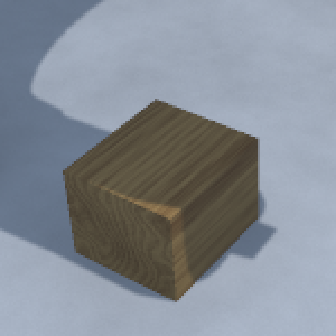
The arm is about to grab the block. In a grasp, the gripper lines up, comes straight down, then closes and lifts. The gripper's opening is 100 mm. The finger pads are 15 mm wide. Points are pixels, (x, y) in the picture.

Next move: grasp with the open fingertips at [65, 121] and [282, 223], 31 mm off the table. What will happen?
It's held firmly, and lifts cleanly.
